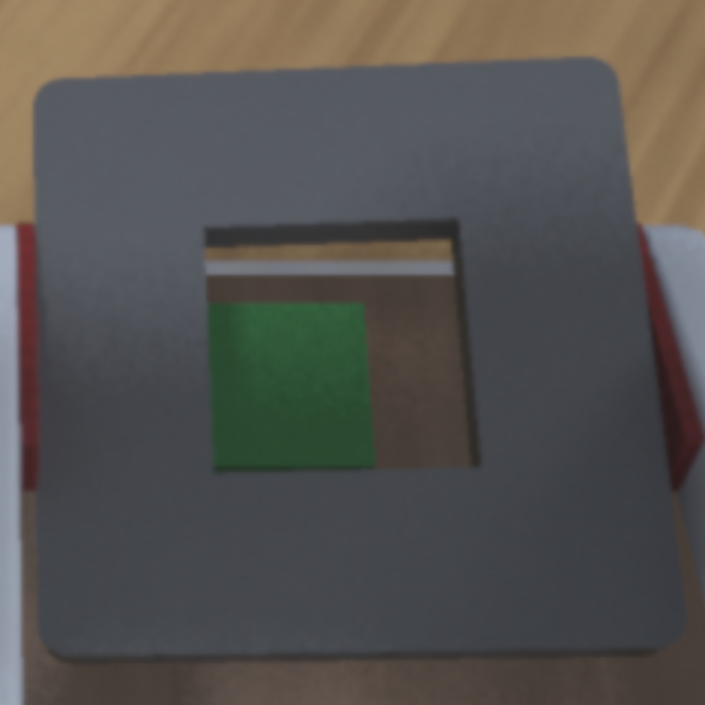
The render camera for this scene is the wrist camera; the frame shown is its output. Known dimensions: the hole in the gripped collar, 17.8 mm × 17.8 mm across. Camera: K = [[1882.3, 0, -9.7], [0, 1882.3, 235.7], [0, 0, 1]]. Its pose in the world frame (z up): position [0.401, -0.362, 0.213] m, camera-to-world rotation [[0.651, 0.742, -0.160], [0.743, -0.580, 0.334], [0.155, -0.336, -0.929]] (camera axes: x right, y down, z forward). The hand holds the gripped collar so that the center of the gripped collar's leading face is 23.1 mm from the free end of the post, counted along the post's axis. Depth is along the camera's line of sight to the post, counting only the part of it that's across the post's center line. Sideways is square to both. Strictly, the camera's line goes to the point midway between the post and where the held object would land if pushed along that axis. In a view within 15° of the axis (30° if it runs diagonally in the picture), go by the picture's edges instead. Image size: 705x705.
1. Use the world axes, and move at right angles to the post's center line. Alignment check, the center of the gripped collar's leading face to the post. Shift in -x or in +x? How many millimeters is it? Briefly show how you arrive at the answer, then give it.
Move right ≈ -2.4 mm, along [0.95, 0.29, 0.13]
Move away from the camera ≈ 4.2 mm, along [-0.30, 0.95, 0.08]
x: -2.4 × 0.95 + 4.2 × -0.3 = -3.5 mm
Answer: -x, 3.5 mm
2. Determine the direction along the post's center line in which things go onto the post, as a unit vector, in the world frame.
[0.10, 0.12, -0.99]
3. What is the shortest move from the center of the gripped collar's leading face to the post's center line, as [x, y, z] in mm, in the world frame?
[-3.5, 3.3, 0.0]
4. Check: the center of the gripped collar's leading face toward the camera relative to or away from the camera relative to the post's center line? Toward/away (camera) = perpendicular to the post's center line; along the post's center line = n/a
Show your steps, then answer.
Leading end at [333, 361], post at [284, 383]
Gap along the axis ≈ 23.1 mm
Pushed straight on, it lands at [286, 439]
Its miss has a component of 47.7 px toward the camera
Scale that way ≈ 11.49 px/mm
Offset = 47.7 / 11.49 = 4.2 mm
Answer: Toward
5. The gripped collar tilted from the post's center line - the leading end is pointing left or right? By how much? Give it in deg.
Right, 5°
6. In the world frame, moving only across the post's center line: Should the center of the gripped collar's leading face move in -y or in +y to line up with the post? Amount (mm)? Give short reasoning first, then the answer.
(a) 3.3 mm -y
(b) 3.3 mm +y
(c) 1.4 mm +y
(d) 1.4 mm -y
Move right ≈ -2.4 mm, along [0.95, 0.29, 0.13]
Move away from the camera ≈ 4.2 mm, along [-0.30, 0.95, 0.08]
y: -2.4 × 0.29 + 4.2 × 0.95 = 3.3 mm
Answer: b
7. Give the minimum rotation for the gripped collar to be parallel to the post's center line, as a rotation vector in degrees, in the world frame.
[-4, 4, 0]
